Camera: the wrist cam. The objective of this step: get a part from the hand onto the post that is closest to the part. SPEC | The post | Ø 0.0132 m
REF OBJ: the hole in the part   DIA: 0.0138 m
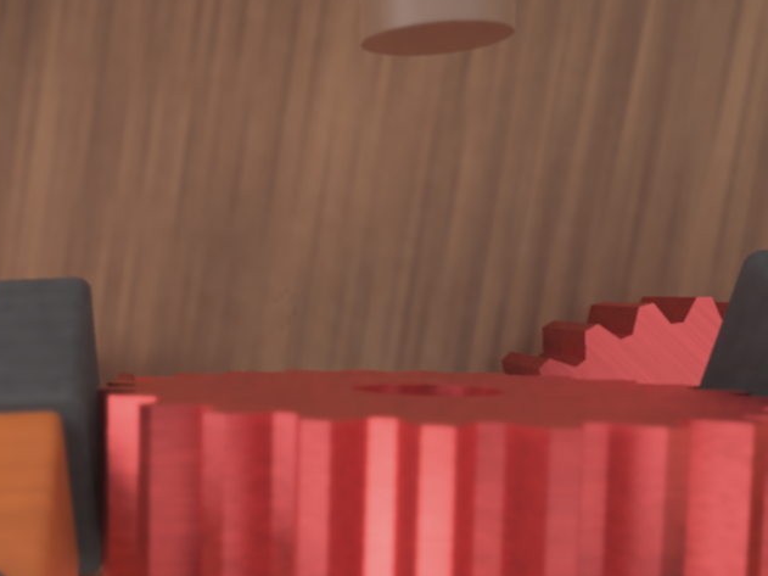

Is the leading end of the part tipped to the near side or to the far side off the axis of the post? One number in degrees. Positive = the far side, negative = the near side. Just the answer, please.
2
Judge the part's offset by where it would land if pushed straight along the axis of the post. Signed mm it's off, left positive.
1.2 mm
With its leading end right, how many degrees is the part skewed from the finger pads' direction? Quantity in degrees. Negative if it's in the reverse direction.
3
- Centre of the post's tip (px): (436, 39)
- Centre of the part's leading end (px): (428, 389)
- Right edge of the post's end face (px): (514, 31)
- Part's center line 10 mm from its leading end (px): (424, 497)
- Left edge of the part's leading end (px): (143, 381)
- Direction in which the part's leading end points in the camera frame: [0.01, -1.00, -0.08]
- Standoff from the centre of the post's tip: 31.2 mm
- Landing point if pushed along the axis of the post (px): (422, 39)
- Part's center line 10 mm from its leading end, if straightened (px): (429, 497)
